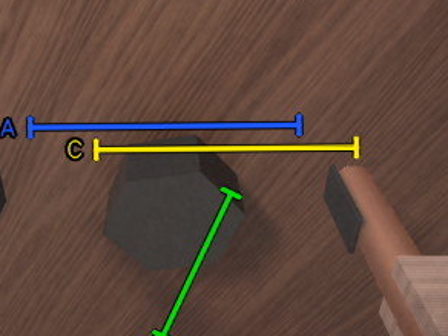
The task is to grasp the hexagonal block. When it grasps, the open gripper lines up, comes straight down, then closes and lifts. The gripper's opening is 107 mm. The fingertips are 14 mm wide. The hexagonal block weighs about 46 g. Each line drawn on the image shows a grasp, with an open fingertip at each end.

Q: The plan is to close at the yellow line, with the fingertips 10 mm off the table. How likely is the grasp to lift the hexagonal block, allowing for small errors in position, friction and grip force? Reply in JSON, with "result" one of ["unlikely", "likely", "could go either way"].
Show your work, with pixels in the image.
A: Open fingertips: (96, 149) and (356, 147)
Way in: clear.
The fingers overlap it by 13 mm from their tips.
They only catch its edge, so the first finger pushes it aside.
Answer: {"result": "unlikely"}
